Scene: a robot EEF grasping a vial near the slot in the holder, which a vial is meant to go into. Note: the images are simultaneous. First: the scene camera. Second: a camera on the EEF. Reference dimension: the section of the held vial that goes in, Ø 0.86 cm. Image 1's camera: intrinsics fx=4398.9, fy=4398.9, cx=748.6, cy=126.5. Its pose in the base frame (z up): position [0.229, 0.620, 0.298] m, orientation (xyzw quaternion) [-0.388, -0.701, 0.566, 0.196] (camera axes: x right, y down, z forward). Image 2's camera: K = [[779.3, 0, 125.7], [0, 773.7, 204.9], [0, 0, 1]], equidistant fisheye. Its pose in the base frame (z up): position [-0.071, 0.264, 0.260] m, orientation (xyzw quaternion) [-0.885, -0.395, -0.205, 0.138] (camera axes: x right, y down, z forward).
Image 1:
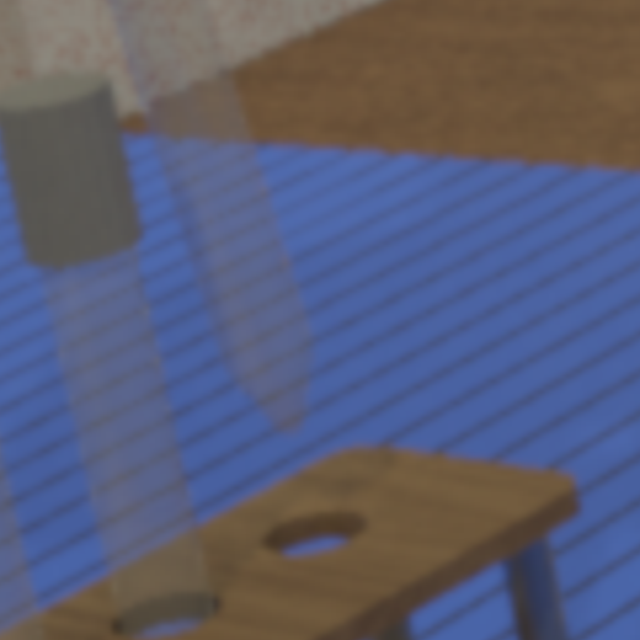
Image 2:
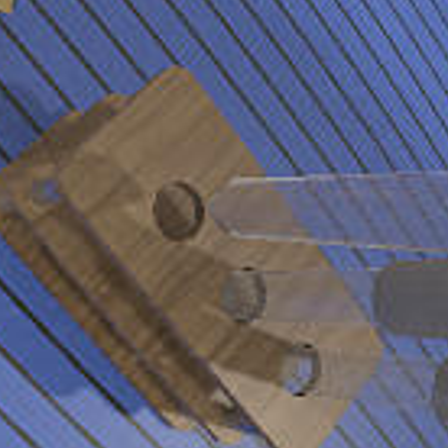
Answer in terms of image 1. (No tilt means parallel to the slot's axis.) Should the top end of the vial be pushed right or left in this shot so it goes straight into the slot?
Right.

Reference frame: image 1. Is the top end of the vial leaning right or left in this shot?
Left.

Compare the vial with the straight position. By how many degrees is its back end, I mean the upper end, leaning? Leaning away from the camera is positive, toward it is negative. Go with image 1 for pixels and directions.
+4°

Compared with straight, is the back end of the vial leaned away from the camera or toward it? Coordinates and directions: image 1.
Away from the camera
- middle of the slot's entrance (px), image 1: [314, 532]
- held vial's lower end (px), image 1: [292, 431]
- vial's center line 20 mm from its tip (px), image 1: [231, 234]
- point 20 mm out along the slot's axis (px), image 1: [273, 336]
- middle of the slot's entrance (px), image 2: [179, 211]
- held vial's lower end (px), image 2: [212, 207]
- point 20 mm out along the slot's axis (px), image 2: [251, 201]
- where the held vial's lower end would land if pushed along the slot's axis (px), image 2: [178, 212]
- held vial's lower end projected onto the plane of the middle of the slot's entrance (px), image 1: [313, 531]
